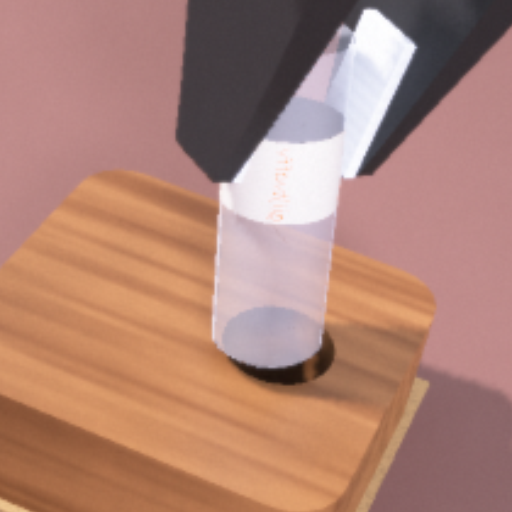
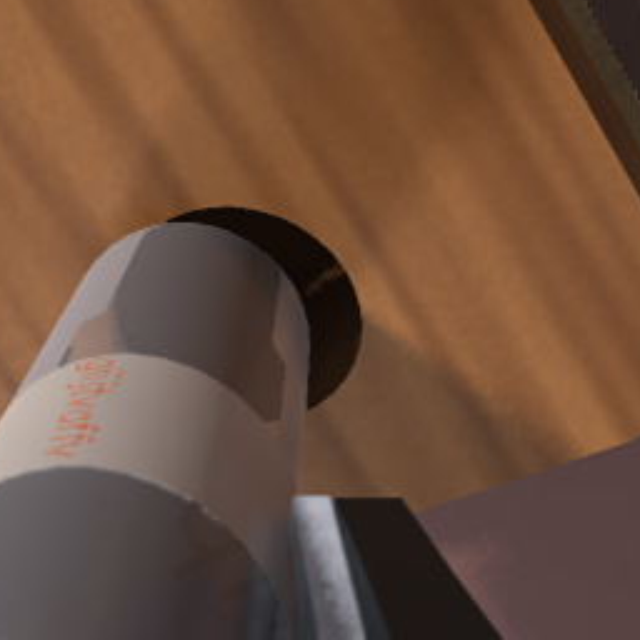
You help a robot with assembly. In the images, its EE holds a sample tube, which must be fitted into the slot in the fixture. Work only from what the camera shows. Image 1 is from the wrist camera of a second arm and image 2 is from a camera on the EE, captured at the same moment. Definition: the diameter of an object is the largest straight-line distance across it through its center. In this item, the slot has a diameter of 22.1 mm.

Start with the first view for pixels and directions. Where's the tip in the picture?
(266, 340)
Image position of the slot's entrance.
(278, 344)
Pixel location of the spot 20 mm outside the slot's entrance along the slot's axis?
(295, 265)
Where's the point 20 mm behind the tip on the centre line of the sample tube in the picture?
(274, 247)
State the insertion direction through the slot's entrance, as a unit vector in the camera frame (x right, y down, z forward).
[-0.14, 0.71, 0.69]
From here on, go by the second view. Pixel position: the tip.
(189, 334)
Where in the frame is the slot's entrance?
(236, 317)
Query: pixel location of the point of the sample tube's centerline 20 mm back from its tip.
(157, 437)
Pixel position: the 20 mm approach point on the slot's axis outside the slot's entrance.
(200, 459)
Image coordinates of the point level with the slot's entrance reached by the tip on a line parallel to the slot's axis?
(194, 316)
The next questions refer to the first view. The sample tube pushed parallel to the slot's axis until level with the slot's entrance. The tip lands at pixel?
(264, 351)
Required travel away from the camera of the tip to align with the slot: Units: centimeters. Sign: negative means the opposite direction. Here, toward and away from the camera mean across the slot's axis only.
0.28
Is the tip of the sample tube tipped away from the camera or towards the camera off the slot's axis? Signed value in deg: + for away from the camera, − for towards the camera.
-9.9
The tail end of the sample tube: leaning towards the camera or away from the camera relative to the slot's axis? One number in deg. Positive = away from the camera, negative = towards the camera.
9.9
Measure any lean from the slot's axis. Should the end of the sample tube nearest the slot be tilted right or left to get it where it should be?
left
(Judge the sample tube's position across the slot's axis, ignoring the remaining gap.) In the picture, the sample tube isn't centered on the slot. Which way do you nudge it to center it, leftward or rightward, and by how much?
Rightward, 2.5 mm
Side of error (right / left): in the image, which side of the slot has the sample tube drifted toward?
Left
